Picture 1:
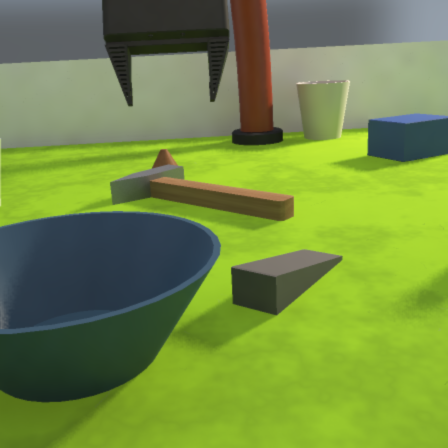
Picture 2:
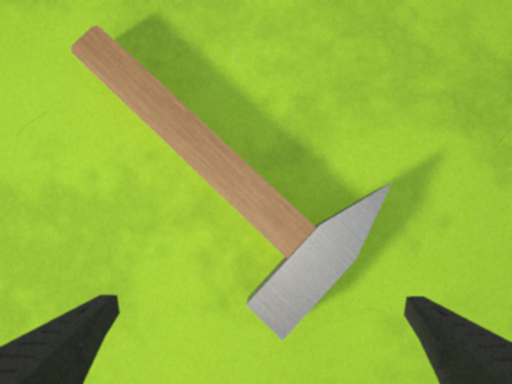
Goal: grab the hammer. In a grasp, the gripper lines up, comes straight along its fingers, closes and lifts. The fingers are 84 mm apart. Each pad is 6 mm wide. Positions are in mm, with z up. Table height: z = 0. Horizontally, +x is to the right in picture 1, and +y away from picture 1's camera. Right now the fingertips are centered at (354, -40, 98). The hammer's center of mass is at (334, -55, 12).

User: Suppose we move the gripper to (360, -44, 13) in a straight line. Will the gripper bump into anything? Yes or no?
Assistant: Yes
